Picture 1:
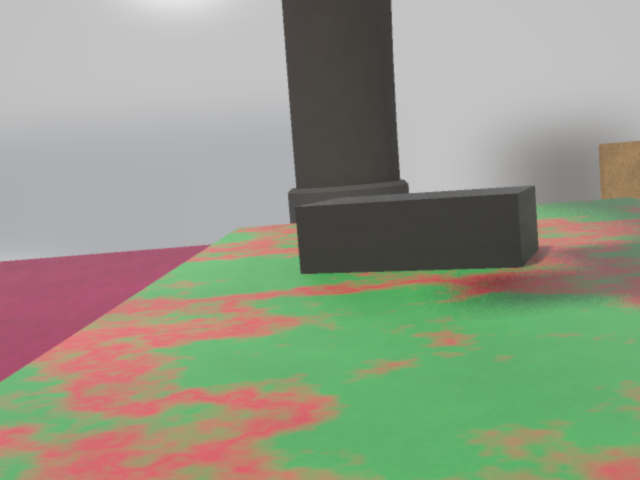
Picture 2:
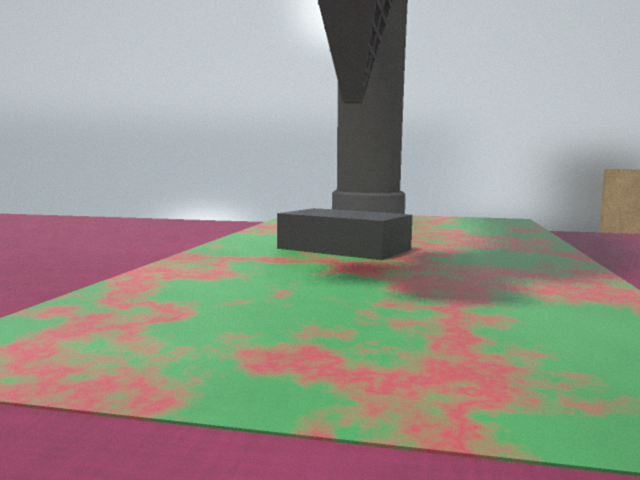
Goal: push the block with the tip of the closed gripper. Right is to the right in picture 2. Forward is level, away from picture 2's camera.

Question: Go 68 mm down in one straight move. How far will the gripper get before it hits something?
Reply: All the way
